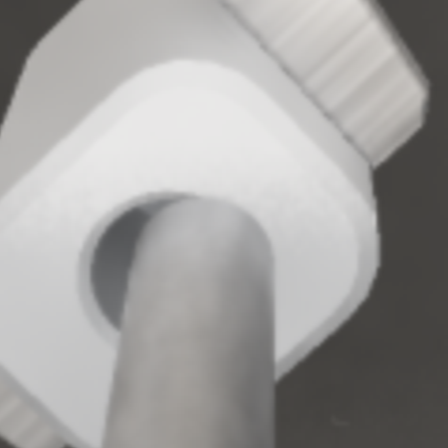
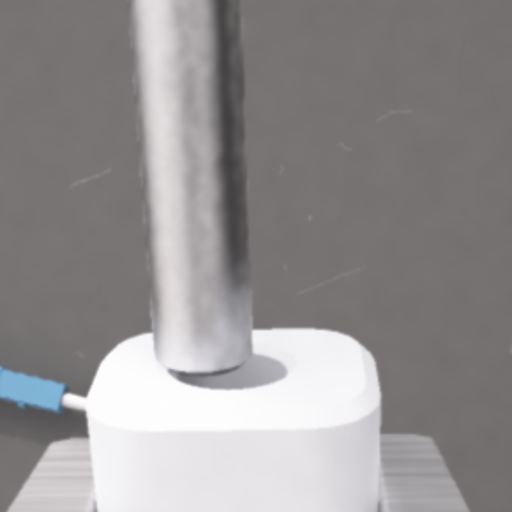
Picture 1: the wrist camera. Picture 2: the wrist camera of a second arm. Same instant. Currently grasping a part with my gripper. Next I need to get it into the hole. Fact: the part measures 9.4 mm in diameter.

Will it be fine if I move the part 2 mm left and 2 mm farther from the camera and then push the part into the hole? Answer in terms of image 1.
Yes. It's already straight, so go ahead.
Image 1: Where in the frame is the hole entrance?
[169, 280]
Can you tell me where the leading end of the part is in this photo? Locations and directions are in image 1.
[204, 261]
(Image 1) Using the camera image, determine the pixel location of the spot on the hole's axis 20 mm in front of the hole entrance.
[155, 393]
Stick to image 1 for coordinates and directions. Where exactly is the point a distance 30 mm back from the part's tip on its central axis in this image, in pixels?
[189, 439]
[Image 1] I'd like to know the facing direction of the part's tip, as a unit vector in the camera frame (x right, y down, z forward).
[0.00, -0.43, 0.90]
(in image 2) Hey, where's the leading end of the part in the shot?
[204, 360]
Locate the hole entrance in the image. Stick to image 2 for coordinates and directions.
[231, 364]
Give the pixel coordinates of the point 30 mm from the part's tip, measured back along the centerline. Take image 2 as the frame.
[186, 27]
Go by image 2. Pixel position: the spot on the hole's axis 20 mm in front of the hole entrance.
[222, 151]
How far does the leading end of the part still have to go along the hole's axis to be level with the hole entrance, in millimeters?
0 mm
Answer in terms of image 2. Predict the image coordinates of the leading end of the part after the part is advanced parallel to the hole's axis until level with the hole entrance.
[204, 362]
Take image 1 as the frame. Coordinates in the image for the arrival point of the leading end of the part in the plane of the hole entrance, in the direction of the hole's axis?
[204, 260]
